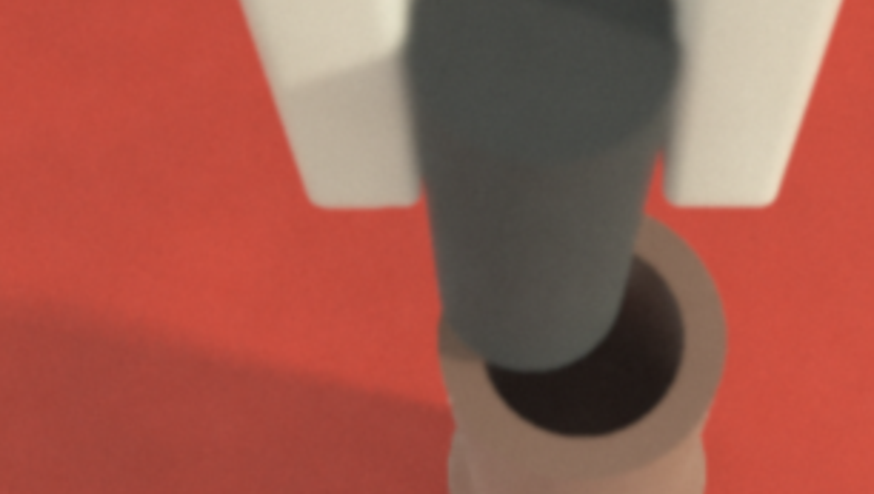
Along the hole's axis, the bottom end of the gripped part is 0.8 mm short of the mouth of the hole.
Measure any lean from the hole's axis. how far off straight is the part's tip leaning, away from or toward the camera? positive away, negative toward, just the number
-5.7°
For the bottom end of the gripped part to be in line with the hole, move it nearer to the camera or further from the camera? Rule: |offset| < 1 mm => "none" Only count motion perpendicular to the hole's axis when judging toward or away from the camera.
Nearer
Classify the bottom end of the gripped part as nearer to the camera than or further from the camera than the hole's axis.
Further
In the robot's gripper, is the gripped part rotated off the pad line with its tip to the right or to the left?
Left
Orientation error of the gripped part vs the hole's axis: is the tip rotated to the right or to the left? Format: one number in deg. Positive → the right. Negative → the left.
-2.5
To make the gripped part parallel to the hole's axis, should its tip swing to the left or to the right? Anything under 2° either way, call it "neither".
Right
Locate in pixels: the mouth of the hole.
(582, 337)
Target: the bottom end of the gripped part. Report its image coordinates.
(529, 283)
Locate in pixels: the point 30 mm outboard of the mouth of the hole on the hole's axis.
(588, 178)
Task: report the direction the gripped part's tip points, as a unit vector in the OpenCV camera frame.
[-0.05, 0.26, 0.96]
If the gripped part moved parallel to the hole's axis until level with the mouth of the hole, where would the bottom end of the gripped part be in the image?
(529, 287)
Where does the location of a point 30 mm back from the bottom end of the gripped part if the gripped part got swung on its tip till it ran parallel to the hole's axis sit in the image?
(517, 105)
